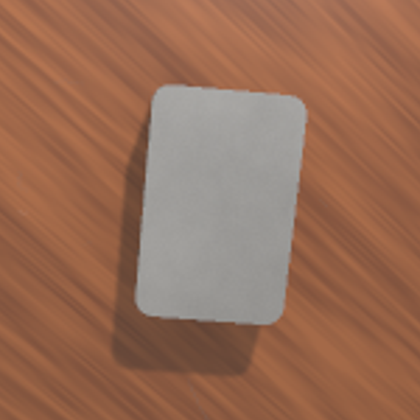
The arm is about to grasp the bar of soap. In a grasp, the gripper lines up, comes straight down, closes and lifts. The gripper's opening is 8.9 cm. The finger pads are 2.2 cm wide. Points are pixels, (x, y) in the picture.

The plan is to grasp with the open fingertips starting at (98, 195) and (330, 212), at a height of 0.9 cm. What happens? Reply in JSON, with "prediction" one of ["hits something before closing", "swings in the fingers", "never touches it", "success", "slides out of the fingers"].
{"prediction": "success"}
